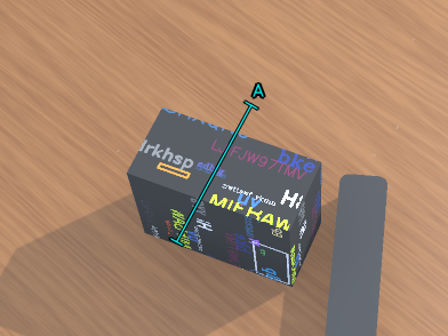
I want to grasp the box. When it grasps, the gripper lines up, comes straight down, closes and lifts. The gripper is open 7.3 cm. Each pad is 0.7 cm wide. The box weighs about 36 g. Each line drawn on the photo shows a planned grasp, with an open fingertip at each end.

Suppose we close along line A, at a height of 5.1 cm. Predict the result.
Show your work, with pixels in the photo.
Open fingertips: (176, 241) and (251, 105)
Way in: clear.
The fingers overlap it by 0.5 cm from their tips.
Width at the pads: 3.5 cm
Once gripped, the pads press on it head-on.
Weight: about 36 g
Center of mass: (228, 199), 0.4 cm horizontally from the middle of where it's gripped
The pads can hold that.
Answer: It's held firmly, and lifts cleanly.
